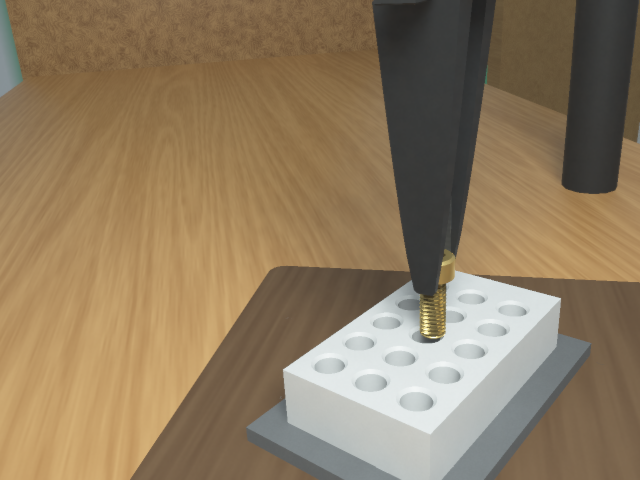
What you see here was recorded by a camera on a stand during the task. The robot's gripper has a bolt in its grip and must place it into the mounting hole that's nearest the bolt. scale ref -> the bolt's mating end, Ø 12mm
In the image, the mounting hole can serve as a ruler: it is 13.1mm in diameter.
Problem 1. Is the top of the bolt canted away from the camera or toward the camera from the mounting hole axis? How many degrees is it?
0.0°
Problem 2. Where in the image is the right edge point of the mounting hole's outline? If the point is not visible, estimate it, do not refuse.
(440, 334)
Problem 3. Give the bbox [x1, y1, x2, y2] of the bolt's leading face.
[419, 326, 445, 339]
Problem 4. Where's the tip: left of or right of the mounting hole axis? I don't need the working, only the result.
right
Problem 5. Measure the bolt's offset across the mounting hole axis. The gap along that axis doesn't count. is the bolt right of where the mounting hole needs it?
yes
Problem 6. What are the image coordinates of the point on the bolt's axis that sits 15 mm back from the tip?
(432, 303)
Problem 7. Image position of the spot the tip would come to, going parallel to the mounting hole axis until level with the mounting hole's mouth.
(432, 332)
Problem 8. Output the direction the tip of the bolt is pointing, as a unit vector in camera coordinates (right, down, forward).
[0.05, 0.92, 0.39]
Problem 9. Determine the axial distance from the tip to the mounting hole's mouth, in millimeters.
0.1 mm
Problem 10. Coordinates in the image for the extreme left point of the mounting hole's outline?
(411, 333)
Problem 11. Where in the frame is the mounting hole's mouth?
(426, 334)
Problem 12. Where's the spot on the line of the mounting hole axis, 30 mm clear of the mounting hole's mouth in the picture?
(426, 274)
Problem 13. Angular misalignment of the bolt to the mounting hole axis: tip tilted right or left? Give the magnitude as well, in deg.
0.0°
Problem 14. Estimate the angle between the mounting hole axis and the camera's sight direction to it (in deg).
58.9°
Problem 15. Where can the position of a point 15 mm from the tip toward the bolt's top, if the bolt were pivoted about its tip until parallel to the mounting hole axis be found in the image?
(432, 303)
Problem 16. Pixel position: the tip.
(432, 332)
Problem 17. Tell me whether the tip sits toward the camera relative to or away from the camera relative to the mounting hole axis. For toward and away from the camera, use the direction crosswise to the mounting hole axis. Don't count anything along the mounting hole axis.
away
